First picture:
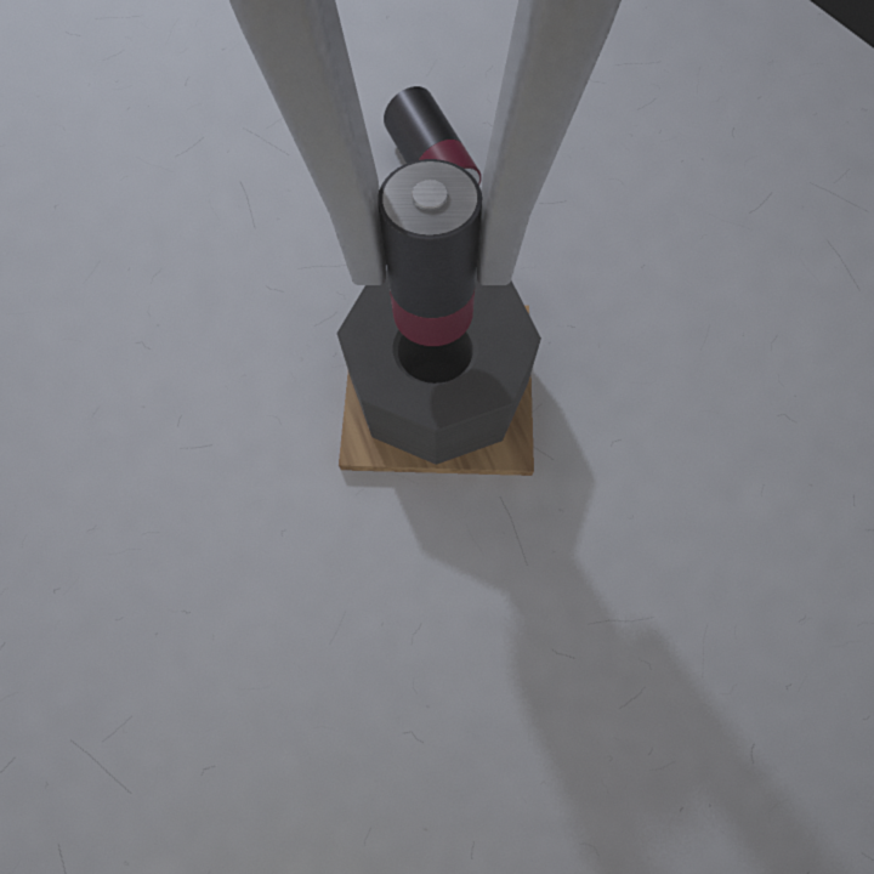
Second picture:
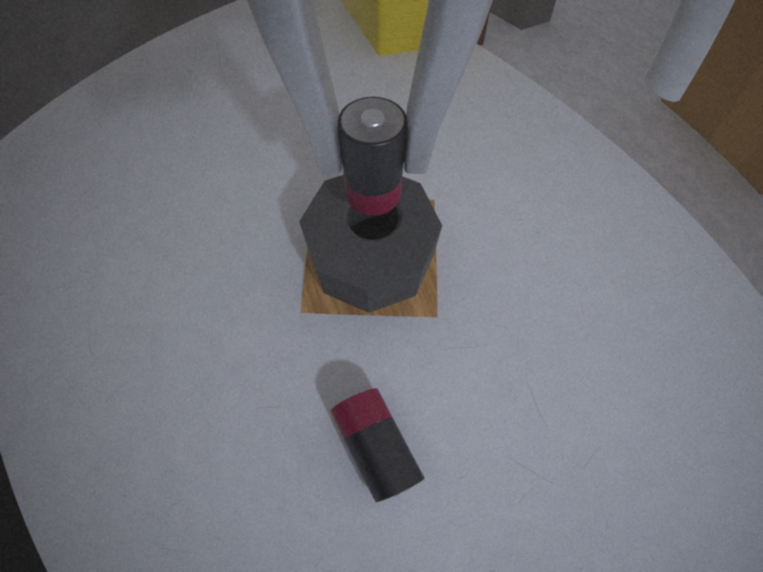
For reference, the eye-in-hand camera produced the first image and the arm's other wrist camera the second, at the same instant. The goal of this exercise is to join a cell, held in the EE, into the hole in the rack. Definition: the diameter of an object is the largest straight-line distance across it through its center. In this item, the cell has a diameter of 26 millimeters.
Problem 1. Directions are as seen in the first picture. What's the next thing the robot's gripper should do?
It's lined up and straight, so push it straight in.
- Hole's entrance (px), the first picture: [435, 347]
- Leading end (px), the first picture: [433, 312]
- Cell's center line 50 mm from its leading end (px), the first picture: [429, 197]
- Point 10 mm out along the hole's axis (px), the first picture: [435, 332]
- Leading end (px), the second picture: [373, 192]
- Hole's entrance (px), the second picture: [372, 215]
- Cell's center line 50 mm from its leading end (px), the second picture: [372, 119]
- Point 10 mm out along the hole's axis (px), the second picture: [372, 204]
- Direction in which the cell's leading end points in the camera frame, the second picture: [-0.01, 0.38, 0.93]
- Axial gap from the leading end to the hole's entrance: 22 mm
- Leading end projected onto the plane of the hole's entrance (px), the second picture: [373, 215]
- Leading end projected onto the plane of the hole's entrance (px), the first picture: [434, 346]
